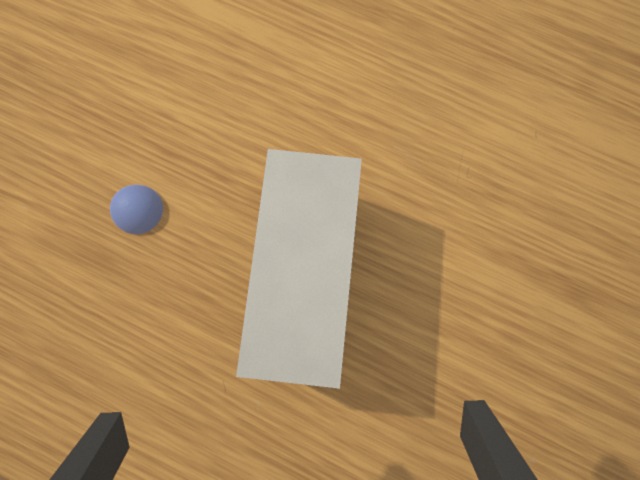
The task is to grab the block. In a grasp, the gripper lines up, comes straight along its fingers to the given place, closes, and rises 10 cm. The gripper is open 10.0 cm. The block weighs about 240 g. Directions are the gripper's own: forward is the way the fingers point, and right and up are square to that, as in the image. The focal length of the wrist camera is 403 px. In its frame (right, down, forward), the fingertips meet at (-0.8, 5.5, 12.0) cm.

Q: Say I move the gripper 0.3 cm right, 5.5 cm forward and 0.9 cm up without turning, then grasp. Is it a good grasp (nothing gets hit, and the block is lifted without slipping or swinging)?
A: No.

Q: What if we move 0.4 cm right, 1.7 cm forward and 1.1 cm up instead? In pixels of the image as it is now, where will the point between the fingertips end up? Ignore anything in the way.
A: (308, 358)

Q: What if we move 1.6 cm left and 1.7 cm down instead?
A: (246, 470)

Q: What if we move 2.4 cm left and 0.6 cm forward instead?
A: (219, 412)

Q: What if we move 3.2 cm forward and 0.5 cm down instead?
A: (298, 370)
